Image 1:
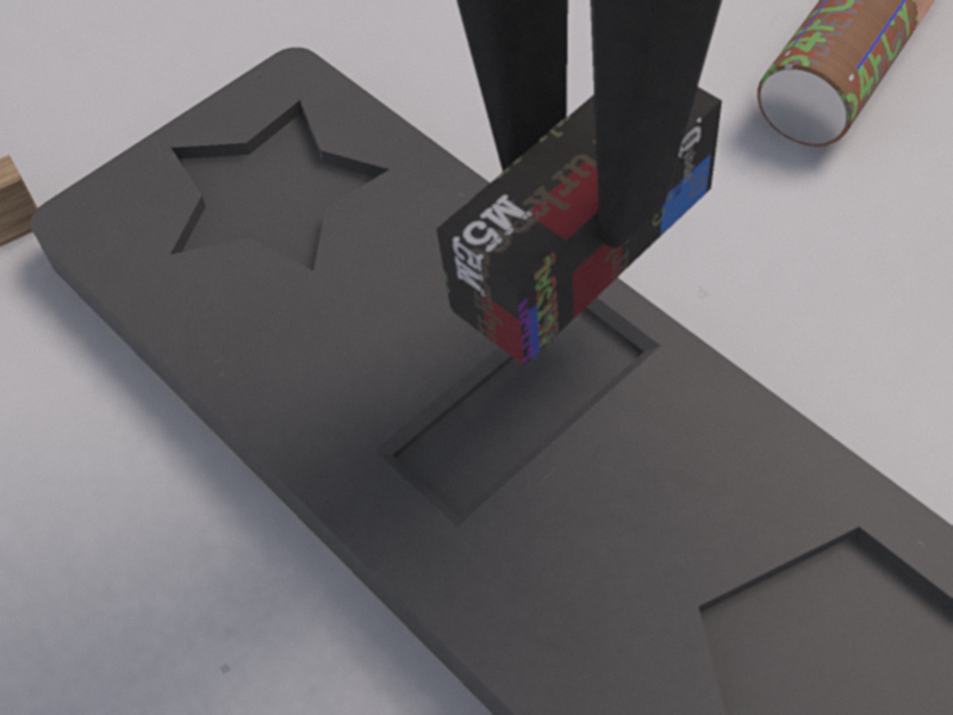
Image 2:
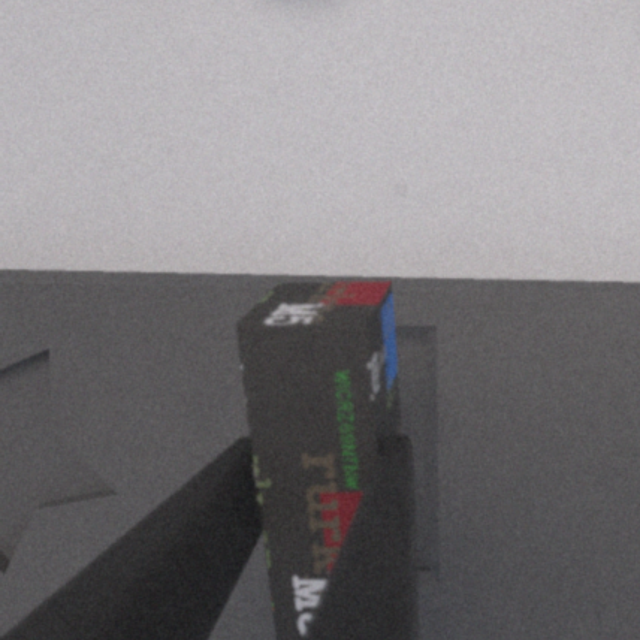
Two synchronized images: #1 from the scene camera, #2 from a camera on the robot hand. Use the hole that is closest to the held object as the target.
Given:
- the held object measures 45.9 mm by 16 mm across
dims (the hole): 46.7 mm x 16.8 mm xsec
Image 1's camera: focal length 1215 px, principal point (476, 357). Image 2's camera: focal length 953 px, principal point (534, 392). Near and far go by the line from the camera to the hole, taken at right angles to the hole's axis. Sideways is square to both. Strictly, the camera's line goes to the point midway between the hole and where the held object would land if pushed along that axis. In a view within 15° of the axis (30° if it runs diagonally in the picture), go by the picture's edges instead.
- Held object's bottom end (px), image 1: (583, 248)
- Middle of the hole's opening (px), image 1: (520, 396)
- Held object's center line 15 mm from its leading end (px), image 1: (583, 188)
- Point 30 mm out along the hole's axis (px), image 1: (517, 294)
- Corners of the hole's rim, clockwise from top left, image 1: (390, 450), (577, 294), (645, 346), (457, 511)
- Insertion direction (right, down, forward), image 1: [0.05, 0.56, 0.83]
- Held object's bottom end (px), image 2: (348, 431)
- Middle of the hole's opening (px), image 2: (381, 460)
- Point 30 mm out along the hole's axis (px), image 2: (351, 534)
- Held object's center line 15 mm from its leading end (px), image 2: (328, 474)
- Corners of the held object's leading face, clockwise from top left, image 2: (278, 282), (391, 281), (411, 565), (310, 566)
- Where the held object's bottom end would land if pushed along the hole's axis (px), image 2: (376, 378)
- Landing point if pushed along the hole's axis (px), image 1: (580, 343)
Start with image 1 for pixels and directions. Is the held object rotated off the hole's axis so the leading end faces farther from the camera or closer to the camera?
Farther
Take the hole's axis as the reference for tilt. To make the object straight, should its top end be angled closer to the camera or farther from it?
It should be angled farther from the camera.
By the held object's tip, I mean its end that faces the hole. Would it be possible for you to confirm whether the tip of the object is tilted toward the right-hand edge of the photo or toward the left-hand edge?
It is tilted toward the right-hand edge.
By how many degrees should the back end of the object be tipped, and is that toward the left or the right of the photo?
2°, toward the right.
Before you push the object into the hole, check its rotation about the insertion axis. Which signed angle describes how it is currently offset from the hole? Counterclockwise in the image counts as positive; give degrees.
+2°
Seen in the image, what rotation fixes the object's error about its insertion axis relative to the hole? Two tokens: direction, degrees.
clockwise 2
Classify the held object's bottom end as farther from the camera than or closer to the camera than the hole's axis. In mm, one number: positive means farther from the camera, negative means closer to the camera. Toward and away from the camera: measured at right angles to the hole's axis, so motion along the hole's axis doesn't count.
11.4
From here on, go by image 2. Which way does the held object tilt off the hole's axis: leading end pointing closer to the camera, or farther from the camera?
Closer
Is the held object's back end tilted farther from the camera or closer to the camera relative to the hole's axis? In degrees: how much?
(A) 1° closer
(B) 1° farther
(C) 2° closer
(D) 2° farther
D
